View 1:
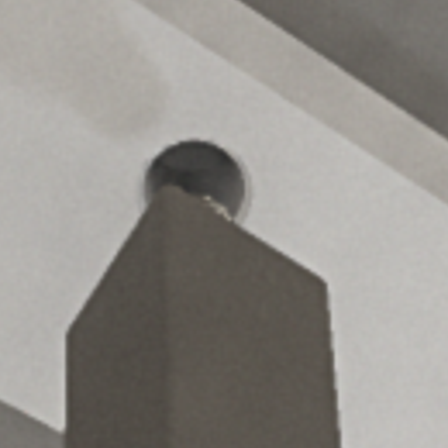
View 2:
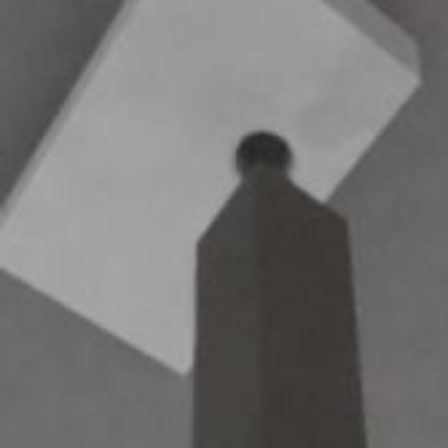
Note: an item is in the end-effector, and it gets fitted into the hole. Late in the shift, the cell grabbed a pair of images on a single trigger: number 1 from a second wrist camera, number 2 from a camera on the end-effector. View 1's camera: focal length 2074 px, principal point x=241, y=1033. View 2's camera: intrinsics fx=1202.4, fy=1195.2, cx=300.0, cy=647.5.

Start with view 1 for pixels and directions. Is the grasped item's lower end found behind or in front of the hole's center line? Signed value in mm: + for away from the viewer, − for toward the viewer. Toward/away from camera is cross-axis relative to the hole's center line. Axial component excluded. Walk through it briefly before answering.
View 1: tip at x=193, y=236, hole at x=194, y=193
View 2: tip at x=270, y=191, hole at x=263, y=162
Let g be the gap along the axis, d the offset away from view 1's camera, and s the offset to the right in view 1
s ≈ -0.4 mm
In view 1 it looks 4.3 mm out along the axis: 0.46 g + 0.89 d = 4.3
In view 2 it looks 1.6 mm across the axis (right is positive): -1.0 d + 0.07 s = 1.6
Solving: g = 12.5 mm, d = -1.6 mm
=> -1.6
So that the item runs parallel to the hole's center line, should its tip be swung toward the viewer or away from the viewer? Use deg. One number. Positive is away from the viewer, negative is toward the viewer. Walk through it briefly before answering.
Tip at x=193, y=236
30 mm back along its center line: x=198, y=379
If it were straight, that would be at x=202, y=389
The difference has a component of 9.8 px toward the viewer
At about 8.94 px/mm, that's 9.8 / 8.94 = 1.1 mm
Its back end leans asin(1.1 / 30) = 2° that way, so its tip points away from the viewer
=> -2
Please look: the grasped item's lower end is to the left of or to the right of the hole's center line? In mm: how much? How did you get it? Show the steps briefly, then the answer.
Tip at x=193, y=236, hole at x=194, y=193
Gap along the axis ≈ 12.4 mm
Pushed straight in, it lands at x=189, y=180
Its miss has a component of 3.5 px to the left
Scale that way ≈ 8.83 px/mm
Offset = 3.5 / 8.83 = 0.4 mm
=> Left, 0.4 mm
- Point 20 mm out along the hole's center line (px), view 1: x=200, y=286
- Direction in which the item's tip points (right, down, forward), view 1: [-0.03, -0.73, 0.68]
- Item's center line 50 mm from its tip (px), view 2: x=275, y=338
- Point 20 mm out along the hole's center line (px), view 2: x=260, y=213
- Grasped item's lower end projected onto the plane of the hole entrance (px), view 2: x=271, y=160
